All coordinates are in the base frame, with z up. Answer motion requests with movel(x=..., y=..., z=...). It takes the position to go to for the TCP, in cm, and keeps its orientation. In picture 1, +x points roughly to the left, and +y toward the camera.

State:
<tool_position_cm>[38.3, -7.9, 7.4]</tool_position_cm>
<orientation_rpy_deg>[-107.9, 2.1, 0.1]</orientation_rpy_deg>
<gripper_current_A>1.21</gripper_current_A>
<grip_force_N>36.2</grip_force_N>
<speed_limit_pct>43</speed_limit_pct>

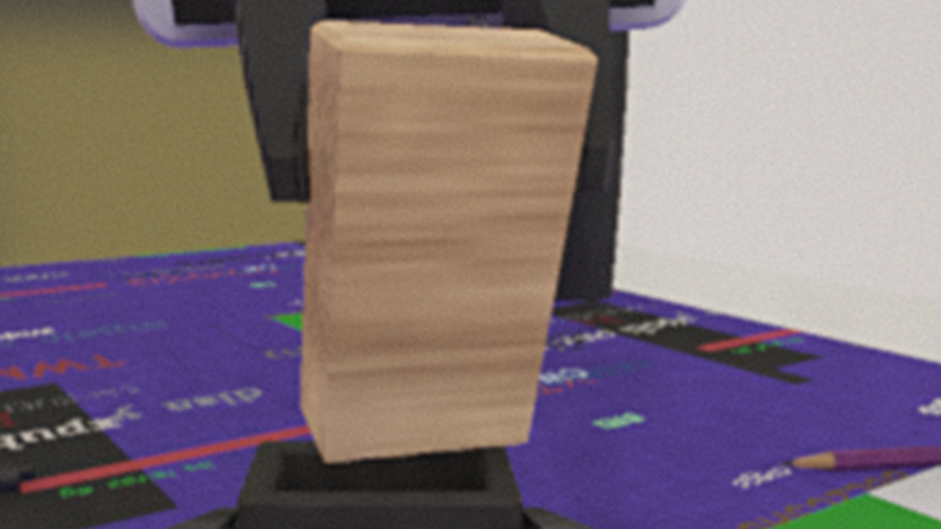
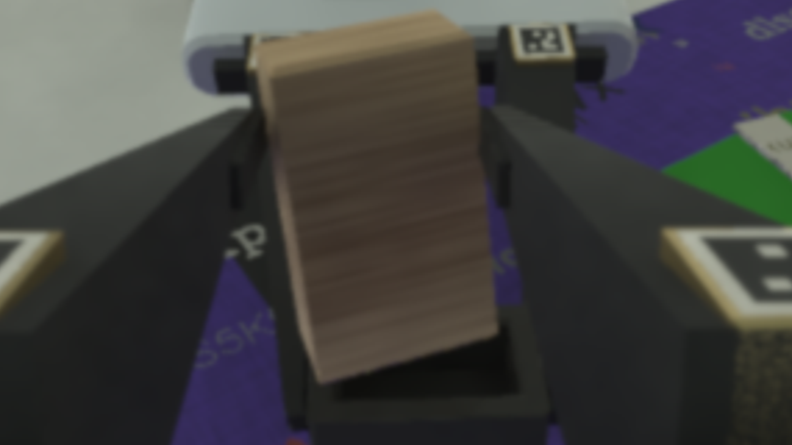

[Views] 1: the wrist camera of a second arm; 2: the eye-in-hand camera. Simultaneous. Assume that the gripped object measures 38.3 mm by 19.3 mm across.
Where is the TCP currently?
[38.3, -7.9, 7.4]

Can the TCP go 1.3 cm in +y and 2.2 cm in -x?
movel(x=36.1, y=-6.6, z=7.4)

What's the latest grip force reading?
36.2 N
